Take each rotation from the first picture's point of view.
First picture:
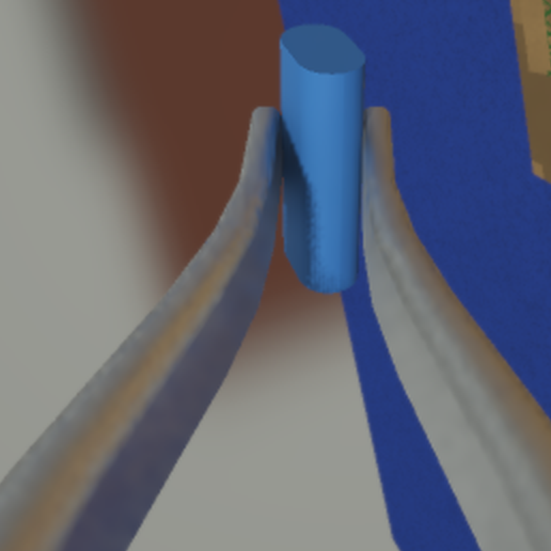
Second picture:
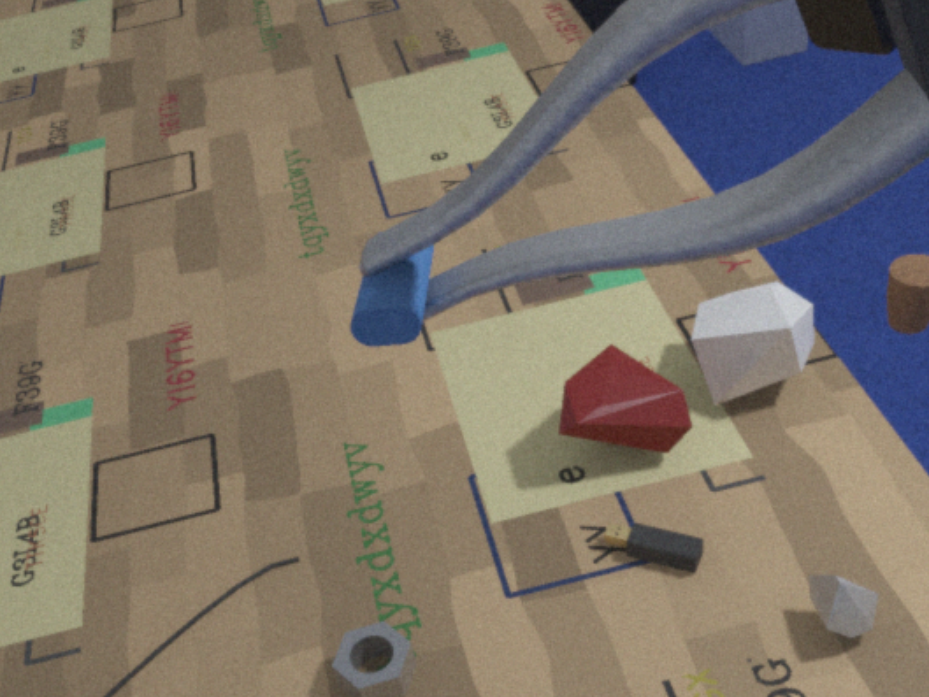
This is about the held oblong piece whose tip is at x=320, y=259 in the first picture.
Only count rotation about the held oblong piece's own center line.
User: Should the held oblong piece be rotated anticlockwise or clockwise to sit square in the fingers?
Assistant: clockwise
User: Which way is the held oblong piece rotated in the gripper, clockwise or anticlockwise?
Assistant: anticlockwise
